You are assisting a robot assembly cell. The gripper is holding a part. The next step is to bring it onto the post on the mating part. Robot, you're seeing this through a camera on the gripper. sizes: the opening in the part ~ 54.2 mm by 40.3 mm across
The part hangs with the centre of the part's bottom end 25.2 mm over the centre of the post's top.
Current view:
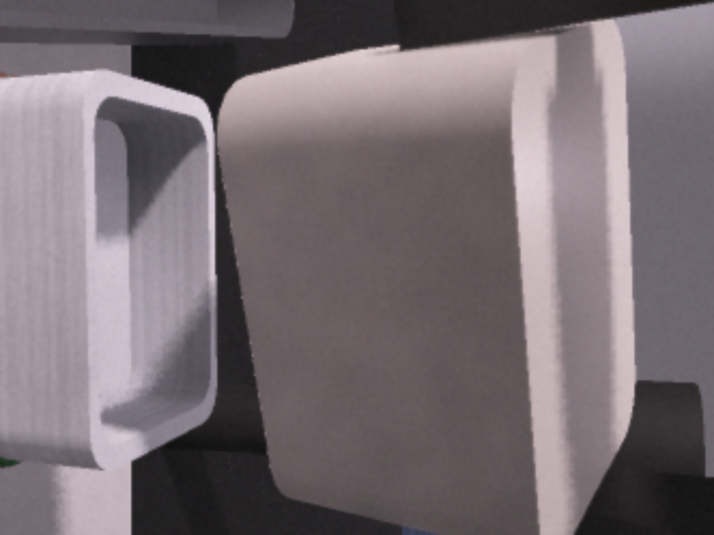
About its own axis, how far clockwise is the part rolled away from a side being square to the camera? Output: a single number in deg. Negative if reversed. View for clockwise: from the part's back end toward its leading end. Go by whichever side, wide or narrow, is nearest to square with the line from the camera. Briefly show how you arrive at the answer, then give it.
Across its leading end, its midline runs from (305, 62) to (355, 444)
Square to the camera, that would run from (341, 65) to (323, 465)
So it's rolled about 19° counterclockwise
Final answer: -19
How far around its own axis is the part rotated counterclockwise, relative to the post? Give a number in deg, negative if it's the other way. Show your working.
Across its leading end, its midline runs from (305, 62) to (355, 444)
Matched to the post, that would run from (333, 62) to (330, 462)
So it's rolled about 15° counterclockwise
Final answer: 15
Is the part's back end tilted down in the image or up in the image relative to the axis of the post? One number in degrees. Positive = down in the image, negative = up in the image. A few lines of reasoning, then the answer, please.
Leading end at (332, 265)
30 mm back along its center line: (546, 275)
If it were straight, that would be at (557, 268)
The difference has a component of 7.1 px down in the image
At about 8.06 px/mm, that's 7.1 / 8.06 = 0.9 mm
Its back end leans asin(0.9 / 30) = 2° that way, so its leading end points up in the image
Final answer: 2
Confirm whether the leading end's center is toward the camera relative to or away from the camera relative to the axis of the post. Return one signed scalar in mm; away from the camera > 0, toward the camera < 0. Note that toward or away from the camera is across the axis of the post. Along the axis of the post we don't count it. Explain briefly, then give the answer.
Leading end at (332, 265), post at (160, 266)
Gap along the axis ≈ 25.2 mm
Pushed straight on, it lands at (172, 263)
Its miss has a component of 12.4 px away from the camera
Scale that way ≈ 3.12 px/mm
Offset = 12.4 / 3.12 = 4.0 mm
Final answer: 4.0
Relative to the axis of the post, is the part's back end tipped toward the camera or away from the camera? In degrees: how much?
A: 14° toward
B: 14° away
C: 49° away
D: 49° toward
A
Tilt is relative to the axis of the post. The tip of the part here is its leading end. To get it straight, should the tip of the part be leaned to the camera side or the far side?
Lean it 14° to the camera side.
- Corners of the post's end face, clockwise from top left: (82, 62), (213, 101), (217, 415), (91, 482)
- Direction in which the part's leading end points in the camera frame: [-0.80, -0.04, 0.59]
